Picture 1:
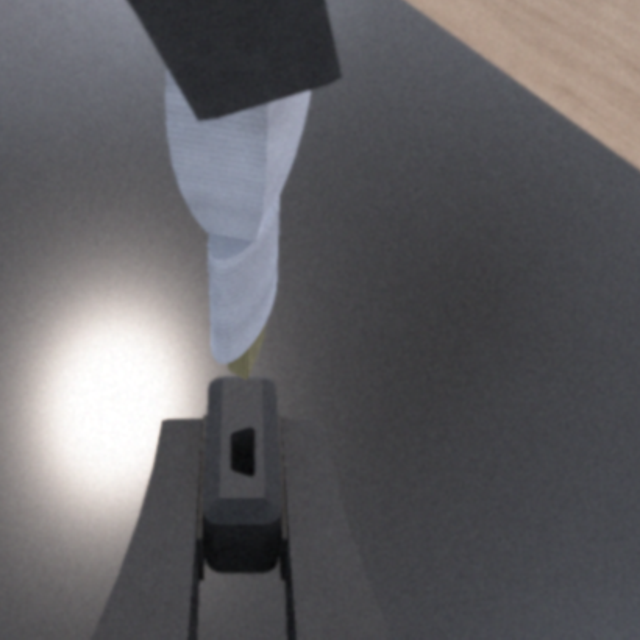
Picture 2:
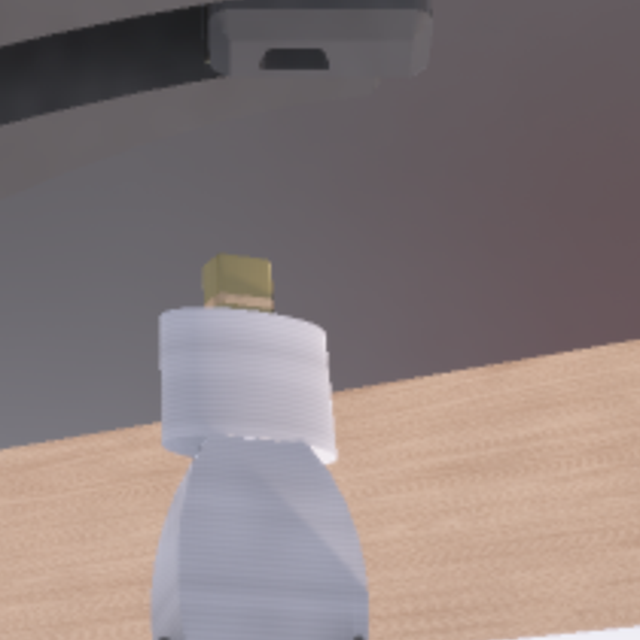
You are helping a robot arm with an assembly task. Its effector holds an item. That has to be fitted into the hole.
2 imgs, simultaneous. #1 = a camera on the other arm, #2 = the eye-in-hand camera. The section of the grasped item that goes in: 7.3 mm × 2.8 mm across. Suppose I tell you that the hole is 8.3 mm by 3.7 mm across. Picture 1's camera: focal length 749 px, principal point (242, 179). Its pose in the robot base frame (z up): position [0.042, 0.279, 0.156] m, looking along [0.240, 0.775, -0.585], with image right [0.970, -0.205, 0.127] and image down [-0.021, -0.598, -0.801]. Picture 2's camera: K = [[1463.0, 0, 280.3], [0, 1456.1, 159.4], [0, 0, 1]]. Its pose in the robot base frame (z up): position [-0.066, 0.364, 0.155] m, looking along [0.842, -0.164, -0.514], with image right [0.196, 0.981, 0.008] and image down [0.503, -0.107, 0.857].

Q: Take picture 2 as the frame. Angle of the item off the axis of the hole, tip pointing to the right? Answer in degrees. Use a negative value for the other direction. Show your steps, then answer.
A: Tip at (240, 263)
30 mm back along its center line: (255, 542)
If it were straight, that would be at (237, 542)
The difference has a component of 17.7 px to the right
At about 11.27 px/mm, that's 17.7 / 11.27 = 1.6 mm
Its rear end leans asin(1.6 / 30) = 3° that way, so its tip points to the left
Answer: -3
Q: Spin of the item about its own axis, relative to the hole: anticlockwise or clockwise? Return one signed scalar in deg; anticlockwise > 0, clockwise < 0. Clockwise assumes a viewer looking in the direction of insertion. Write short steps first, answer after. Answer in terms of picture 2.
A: Across its tip, its midline runs from (206, 259) to (273, 268)
Matched to the hole, that would run from (205, 265) to (275, 262)
So it's rolled about 18° clockwise
Answer: -18
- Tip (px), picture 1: (245, 356)
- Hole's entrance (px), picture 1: (242, 451)
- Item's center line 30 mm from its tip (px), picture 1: (246, 134)
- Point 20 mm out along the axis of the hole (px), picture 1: (242, 360)
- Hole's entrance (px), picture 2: (294, 59)
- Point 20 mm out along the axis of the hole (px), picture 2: (297, 200)
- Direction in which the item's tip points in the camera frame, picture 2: [-0.06, -0.78, 0.62]
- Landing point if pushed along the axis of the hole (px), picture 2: (242, 61)
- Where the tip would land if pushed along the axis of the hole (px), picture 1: (244, 488)
